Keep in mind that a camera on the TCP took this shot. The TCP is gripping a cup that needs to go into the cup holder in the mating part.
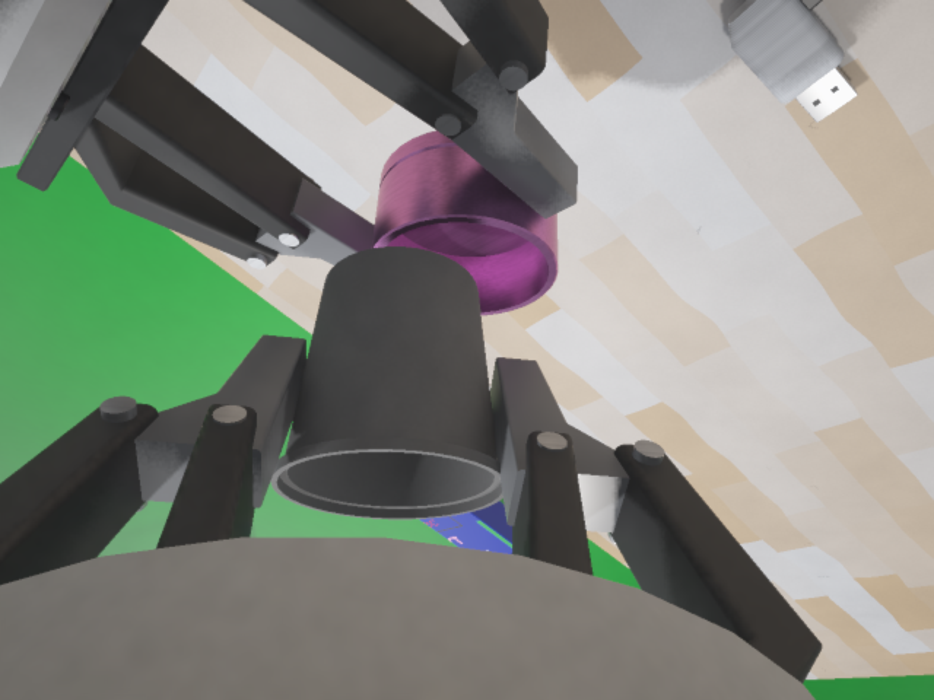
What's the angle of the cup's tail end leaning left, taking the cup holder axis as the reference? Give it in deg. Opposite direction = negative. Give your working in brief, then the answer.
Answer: Leading end at (401, 294)
30 mm back along its center line: (395, 426)
If it were straight, that would be at (388, 430)
The difference has a component of 7.2 px right
At about 5.27 px/mm, that's 7.2 / 5.27 = 1.4 mm
Its tail end leans asin(1.4 / 30) = 3° that way, so its leading end points left
=> -3
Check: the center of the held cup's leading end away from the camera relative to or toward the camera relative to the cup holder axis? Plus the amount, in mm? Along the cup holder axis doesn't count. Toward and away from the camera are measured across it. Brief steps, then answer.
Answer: Leading end at (401, 294), cup holder at (463, 273)
Gap along the axis ≈ 9.9 mm
Pushed straight in, it lands at (405, 254)
Its miss has a component of 13.4 px toward the camera
Scale that way ≈ 2.41 px/mm
Offset = 13.4 / 2.41 = 5.6 mm
=> toward, 5.6 mm
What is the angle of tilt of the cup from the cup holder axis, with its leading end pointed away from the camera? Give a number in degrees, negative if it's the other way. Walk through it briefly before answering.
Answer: If it were straight, the cup would be seen about 61° from end-on
It's seen about 56° from end-on
Its tail end leans 61 - 56 = 5° toward the camera, so its leading end points away from the camera
=> 5
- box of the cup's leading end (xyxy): [324, 246, 477, 332]
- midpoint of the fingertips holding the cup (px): (400, 371)
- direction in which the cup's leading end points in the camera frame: [-0.01, -0.87, 0.49]
